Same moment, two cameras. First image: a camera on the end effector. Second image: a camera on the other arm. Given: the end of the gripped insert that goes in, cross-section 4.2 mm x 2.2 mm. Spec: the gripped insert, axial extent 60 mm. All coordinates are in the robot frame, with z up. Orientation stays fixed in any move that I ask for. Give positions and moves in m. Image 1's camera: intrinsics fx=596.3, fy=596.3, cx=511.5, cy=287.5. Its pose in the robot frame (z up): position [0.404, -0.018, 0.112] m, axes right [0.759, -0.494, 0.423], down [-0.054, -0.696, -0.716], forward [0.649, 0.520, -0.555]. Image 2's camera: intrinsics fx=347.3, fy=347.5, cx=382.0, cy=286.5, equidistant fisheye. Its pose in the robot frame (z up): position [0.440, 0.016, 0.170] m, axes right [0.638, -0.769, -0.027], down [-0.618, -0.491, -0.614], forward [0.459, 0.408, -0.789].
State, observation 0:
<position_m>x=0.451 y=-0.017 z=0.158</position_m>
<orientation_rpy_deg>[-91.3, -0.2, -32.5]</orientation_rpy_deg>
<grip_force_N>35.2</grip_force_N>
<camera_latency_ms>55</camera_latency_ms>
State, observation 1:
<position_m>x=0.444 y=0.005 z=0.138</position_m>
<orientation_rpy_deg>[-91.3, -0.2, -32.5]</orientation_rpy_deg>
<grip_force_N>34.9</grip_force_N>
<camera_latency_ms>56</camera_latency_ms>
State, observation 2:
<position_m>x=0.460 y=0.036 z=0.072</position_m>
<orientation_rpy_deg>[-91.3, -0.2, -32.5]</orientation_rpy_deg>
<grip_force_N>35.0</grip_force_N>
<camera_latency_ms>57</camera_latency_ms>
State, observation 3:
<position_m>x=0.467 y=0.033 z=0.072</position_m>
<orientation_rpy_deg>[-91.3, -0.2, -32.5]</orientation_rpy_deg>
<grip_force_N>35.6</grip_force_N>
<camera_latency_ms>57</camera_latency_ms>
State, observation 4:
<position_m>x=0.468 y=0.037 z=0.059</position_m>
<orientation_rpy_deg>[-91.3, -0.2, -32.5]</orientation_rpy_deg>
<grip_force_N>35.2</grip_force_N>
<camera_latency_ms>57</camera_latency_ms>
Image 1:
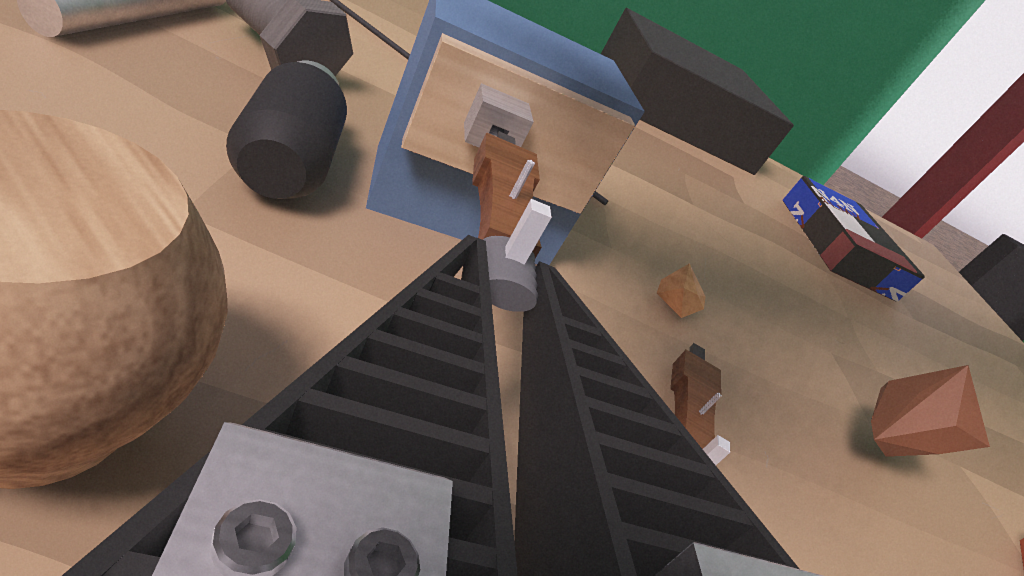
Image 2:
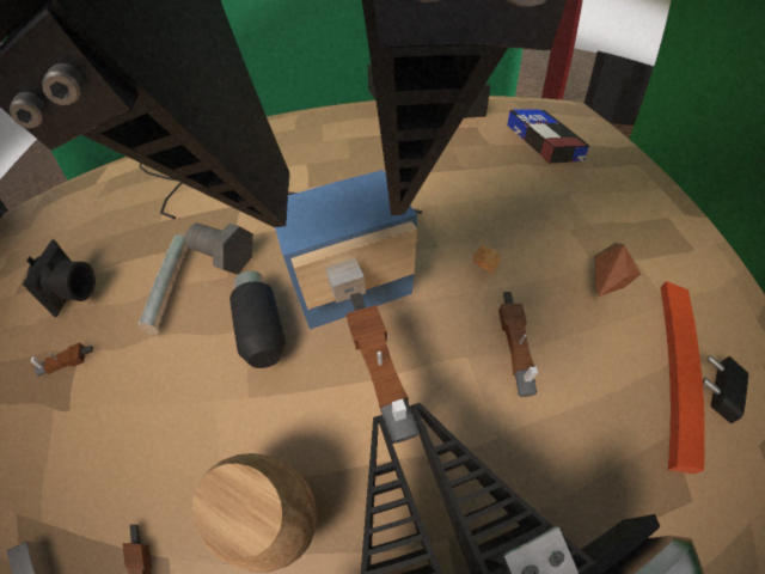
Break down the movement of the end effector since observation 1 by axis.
x=0.024 y=0.032 z=-0.079
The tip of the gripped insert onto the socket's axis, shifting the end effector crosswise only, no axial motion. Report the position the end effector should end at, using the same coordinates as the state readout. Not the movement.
x=0.467 y=0.037 z=0.058
